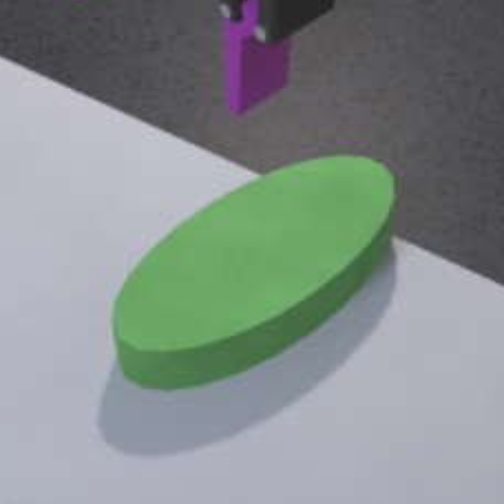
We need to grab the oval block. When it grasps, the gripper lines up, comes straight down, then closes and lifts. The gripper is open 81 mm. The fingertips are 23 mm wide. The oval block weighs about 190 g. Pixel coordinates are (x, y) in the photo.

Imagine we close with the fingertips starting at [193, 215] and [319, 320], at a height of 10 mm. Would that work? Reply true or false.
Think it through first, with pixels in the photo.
Way in: clear.
The fingers overlap it by 18 mm from their tips.
Width at the pads: 65 mm
Once gripped, the pads press on it head-on.
Weight: about 190 g
Center of mass: [260, 266], 1 mm horizontally from the middle of where it's gripped
The pads can hold that.
Answer: true
